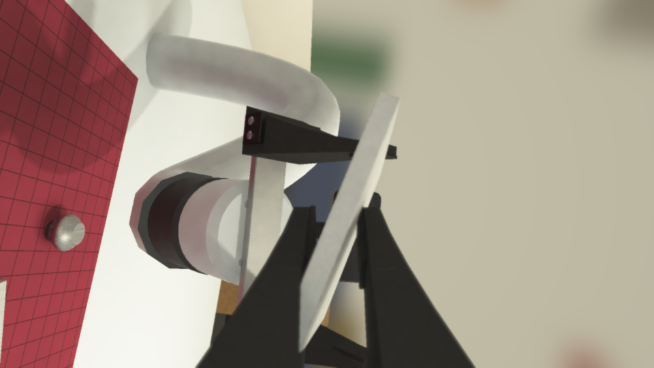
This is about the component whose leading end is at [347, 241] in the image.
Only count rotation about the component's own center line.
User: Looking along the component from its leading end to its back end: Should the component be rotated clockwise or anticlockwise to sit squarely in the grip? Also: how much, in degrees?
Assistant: 22° clockwise
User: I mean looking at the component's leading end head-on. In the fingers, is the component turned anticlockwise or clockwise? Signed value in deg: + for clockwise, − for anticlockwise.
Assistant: -22
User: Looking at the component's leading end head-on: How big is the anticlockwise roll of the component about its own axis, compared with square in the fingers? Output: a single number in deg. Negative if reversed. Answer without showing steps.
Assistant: 22
